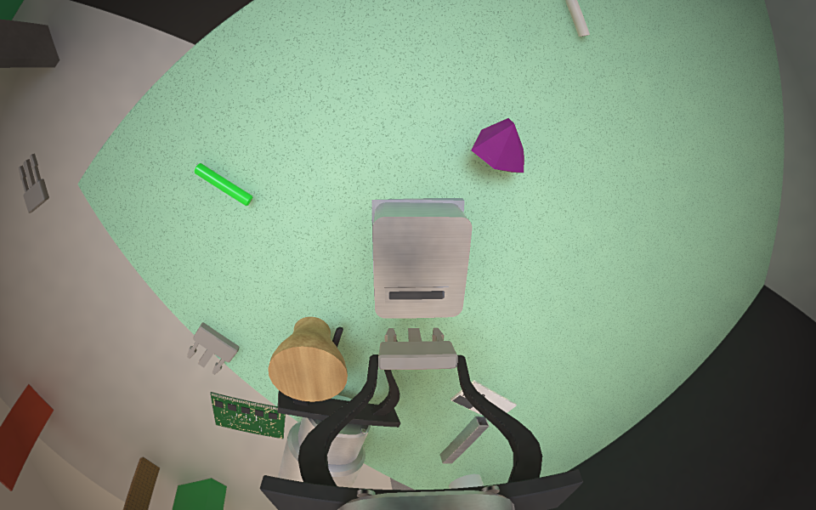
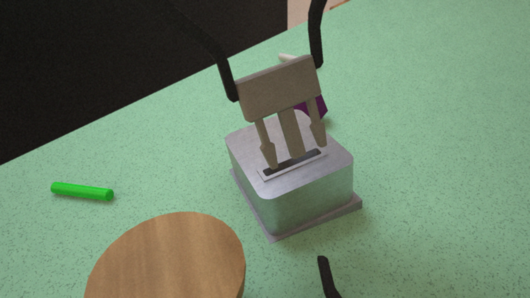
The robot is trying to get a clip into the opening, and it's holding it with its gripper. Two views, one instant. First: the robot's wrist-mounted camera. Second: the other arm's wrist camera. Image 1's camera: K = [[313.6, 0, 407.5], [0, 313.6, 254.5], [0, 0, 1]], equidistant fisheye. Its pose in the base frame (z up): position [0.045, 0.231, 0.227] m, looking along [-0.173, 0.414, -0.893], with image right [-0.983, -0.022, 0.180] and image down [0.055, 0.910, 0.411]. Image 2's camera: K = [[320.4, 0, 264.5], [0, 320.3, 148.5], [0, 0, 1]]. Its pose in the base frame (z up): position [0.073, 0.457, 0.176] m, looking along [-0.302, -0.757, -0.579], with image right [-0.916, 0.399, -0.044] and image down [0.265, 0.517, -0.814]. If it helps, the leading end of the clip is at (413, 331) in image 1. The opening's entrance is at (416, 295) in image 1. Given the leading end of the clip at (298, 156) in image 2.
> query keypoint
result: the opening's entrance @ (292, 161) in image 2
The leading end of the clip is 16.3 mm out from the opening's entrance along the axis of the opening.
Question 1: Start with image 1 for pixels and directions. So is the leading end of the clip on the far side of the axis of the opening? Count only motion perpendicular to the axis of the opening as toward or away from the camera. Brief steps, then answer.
Image 1: leading end at (413, 331), opening at (416, 295)
Image 2: leading end at (298, 156), opening at (292, 161)
Let g be the gap along the axis, d the offset away from image 1's camera, and s the offset to the right in image 1
s ≈ -5.0 mm
In image 1 it looks 21.2 mm out along the axis: 0.53 g + 0.84 d + 0.02 s = 21.2
In image 2 it looks 2.3 mm out along the axis: 0.76 g - 0.56 d + 0.33 s = 2.3
Solving: g = 16.3 mm, d = 15.1 mm
=> yes

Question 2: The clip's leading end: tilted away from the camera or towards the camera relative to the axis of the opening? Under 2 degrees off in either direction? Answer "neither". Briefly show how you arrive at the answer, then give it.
If it were straight, the clip would be seen about 39° from end-on
It's seen about 20° from end-on
Its tail end leans 39 - 20 = 19° towards the camera, so its leading end points away from the camera
=> away

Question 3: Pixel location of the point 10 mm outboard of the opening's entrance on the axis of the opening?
(418, 304)

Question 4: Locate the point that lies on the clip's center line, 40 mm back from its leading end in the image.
(417, 360)

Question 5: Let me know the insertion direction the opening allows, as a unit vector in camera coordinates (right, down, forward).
[-0.06, -0.41, 0.91]

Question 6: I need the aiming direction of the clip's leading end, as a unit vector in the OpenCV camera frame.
[-0.04, -0.10, 0.99]

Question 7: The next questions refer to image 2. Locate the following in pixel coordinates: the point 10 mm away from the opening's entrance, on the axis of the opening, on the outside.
(290, 147)

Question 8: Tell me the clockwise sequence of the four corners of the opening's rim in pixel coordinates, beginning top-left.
(261, 170), (316, 147), (322, 153), (266, 176)

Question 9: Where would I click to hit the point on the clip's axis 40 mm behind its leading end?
(274, 75)

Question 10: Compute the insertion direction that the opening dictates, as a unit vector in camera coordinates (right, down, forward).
[0.16, 0.78, 0.61]

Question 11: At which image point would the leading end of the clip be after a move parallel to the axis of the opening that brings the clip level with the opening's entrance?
(301, 180)

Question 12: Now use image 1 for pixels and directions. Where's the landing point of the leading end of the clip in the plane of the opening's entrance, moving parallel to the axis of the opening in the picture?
(411, 315)

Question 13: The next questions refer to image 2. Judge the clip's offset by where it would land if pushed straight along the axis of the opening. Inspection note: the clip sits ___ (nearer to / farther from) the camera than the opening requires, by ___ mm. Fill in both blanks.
Nearer to, 15.3 mm

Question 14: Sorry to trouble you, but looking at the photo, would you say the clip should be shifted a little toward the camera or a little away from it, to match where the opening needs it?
away

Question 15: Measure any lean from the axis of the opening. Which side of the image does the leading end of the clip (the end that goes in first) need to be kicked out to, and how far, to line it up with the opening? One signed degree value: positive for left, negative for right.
9°
